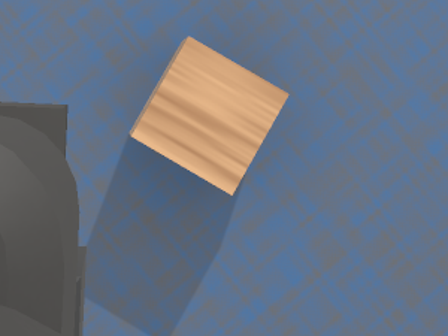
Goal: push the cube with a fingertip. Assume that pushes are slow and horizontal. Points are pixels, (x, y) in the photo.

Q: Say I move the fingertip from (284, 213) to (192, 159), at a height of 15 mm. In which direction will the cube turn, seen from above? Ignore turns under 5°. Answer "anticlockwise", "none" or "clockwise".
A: clockwise
